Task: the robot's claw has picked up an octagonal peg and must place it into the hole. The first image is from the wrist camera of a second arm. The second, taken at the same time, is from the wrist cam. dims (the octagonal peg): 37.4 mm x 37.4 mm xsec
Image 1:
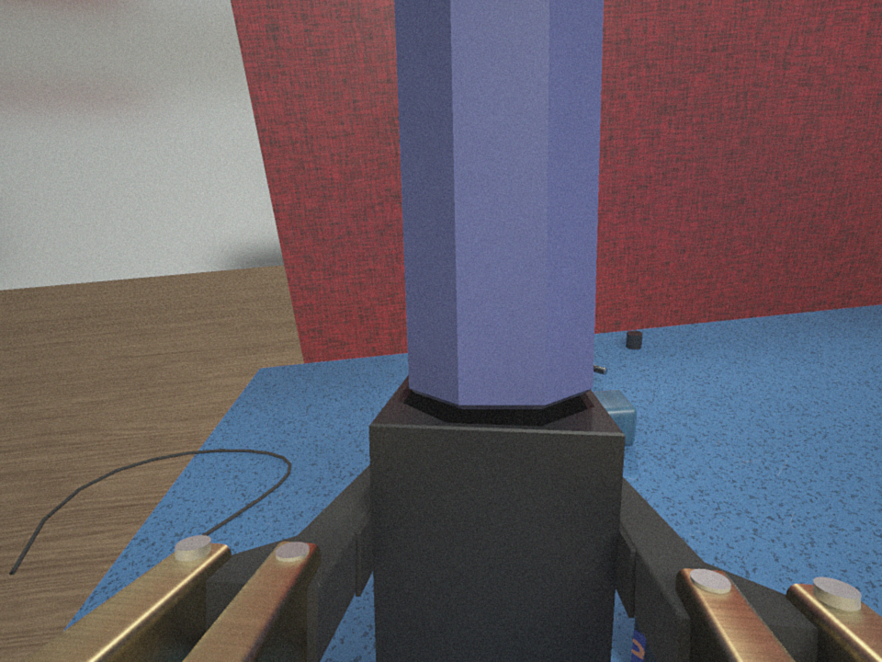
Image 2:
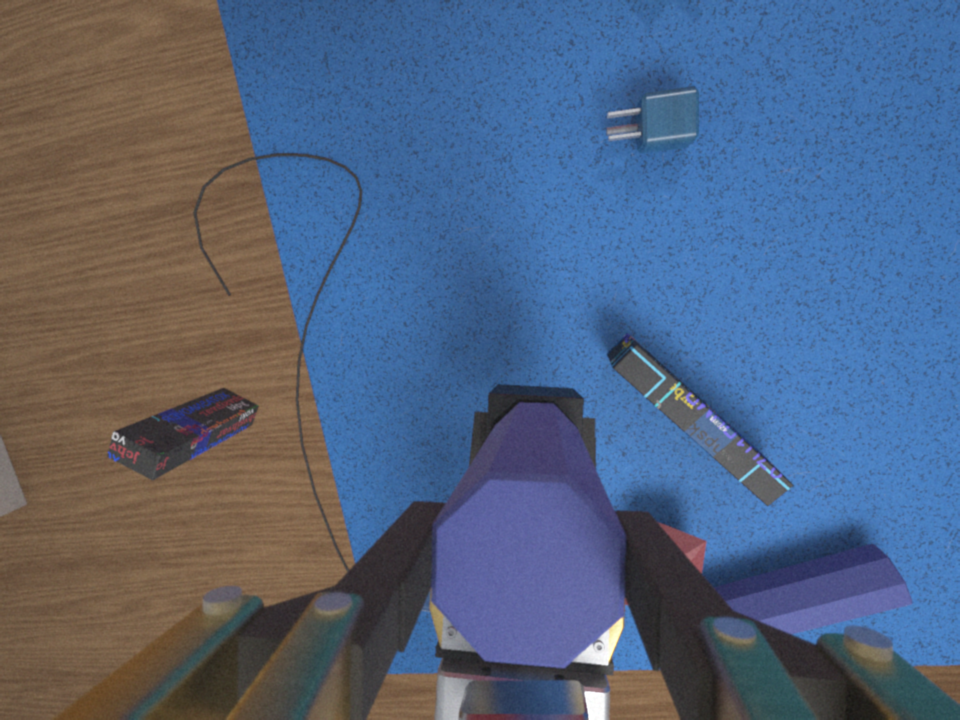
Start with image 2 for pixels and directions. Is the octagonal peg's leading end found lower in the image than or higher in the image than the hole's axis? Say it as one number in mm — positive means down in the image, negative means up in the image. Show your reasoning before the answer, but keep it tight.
Tip at x=535, y=443, hole at x=533, y=443
Gap along the axis ≈ 1.9 mm
Pushed straight in, it lands at x=535, y=442
Its miss has a component of 0.7 px up in the image
Scale that way ≈ 2.15 px/mm
Offset = 0.7 / 2.15 = 0.3 mm
Answer: -0.3
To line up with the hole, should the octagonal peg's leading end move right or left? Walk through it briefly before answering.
Tip at x=535, y=443, hole at x=533, y=443
Gap along the axis ≈ 1.9 mm
Pushed straight in, it lands at x=535, y=442
Its miss has a component of 2.1 px right
Scale that way ≈ 2.17 px/mm
Offset = 2.1 / 2.17 = 1.0 mm
Answer: left
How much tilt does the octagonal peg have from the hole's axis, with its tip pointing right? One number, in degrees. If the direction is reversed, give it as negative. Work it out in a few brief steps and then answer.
Tip at x=535, y=443
50 mm back along its center line: x=533, y=470
If it were straight, that would be at x=536, y=470
The difference has a component of 3.2 px left
At about 2.82 px/mm, that's 3.2 / 2.82 = 1.1 mm
Its rear end leans asin(1.1 / 50) = 1° that way, so its tip points right
Answer: 1
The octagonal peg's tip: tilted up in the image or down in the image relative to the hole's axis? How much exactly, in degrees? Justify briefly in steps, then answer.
Tip at x=535, y=443
50 mm back along its center line: x=533, y=470
If it were straight, that would be at x=536, y=470
The difference has a component of 0.3 px up in the image
At about 2.79 px/mm, that's 0.3 / 2.79 = 0.1 mm
Its rear end leans asin(0.1 / 50) = 0° that way
Answer: 0°
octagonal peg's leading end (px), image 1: x=498, y=383
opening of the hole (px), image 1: x=493, y=391
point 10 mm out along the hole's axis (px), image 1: x=494, y=347
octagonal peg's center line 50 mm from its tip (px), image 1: x=496, y=146
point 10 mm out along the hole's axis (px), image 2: x=533, y=447
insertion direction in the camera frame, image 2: [0.09, -0.02, 1.00]
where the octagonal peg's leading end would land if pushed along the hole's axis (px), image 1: x=498, y=391
